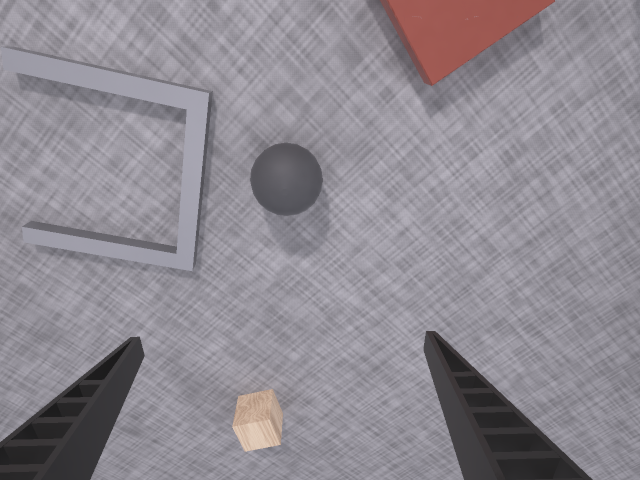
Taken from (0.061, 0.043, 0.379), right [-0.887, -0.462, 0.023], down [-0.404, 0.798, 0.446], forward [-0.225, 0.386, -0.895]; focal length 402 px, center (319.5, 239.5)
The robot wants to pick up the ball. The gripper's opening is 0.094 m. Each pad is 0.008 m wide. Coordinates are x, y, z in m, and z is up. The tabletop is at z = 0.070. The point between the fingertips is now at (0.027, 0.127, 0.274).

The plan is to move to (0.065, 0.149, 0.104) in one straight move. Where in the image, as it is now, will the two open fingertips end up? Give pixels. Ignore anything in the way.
(169, 185) and (302, 183)

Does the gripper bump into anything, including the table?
Yes

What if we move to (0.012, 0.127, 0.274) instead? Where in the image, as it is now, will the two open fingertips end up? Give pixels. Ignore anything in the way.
(187, 361) and (462, 355)

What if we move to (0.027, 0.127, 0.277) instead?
(138, 352) and (426, 346)

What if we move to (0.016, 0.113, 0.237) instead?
(213, 269) and (444, 265)

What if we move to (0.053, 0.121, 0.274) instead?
(69, 303) and (370, 297)
